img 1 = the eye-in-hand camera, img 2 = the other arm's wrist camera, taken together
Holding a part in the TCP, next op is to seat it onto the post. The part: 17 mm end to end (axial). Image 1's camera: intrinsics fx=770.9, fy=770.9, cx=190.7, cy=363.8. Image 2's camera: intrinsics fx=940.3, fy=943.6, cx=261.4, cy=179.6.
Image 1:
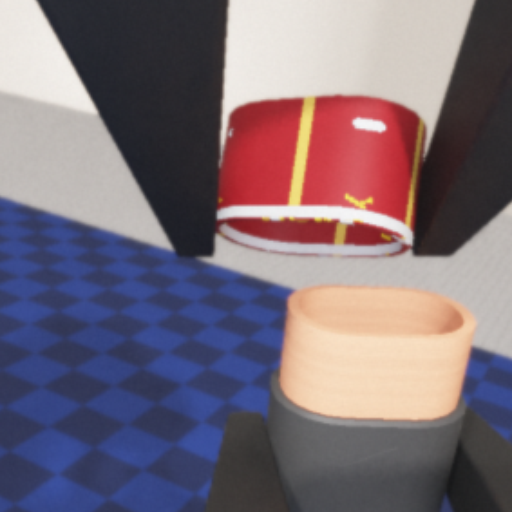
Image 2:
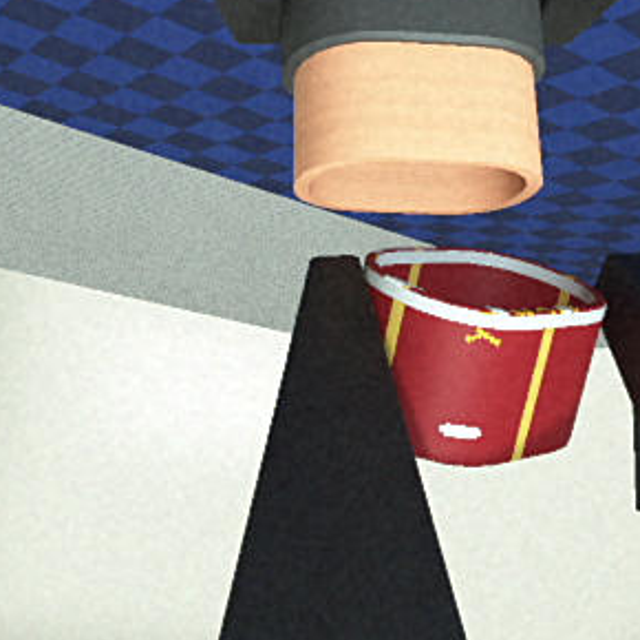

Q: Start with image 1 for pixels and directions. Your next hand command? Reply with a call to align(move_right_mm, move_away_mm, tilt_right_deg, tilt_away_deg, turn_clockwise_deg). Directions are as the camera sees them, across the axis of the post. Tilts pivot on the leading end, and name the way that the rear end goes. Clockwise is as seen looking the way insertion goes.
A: align(11.8, -5.7, 0, -31, -32)
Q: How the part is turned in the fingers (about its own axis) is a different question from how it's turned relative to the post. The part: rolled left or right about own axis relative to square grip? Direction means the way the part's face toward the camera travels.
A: left
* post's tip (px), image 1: (380, 310)
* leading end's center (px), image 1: (308, 239)
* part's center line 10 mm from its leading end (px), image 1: (317, 175)
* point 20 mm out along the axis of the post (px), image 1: (403, 173)
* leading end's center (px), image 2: (486, 276)
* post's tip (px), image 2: (416, 188)
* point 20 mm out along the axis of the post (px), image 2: (423, 373)
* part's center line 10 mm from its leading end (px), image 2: (467, 356)
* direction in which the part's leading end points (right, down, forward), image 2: [0.18, -0.96, -0.20]
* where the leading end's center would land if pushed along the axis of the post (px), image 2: (482, 213)
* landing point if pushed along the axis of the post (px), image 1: (302, 286)
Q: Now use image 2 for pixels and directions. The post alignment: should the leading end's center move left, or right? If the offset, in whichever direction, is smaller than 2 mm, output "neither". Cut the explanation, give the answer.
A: left
